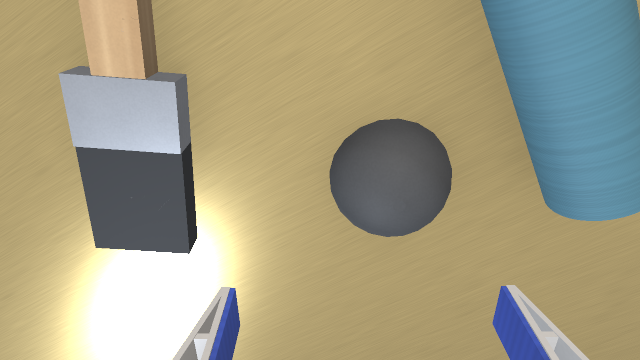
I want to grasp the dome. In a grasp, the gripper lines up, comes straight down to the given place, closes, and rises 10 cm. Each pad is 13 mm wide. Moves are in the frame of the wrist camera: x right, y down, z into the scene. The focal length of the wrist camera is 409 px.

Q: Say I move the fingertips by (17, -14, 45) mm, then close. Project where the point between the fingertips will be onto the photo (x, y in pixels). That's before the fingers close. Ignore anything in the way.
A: (398, 231)

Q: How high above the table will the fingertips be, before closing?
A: 21 mm

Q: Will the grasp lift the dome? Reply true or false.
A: false

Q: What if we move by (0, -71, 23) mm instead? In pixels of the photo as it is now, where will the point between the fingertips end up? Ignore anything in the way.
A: (358, 62)

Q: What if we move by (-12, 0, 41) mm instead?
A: (319, 270)

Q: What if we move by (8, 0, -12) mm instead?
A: (405, 321)

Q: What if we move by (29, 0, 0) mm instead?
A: (476, 305)

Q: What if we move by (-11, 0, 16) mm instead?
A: (323, 289)

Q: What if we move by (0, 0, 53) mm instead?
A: (351, 264)
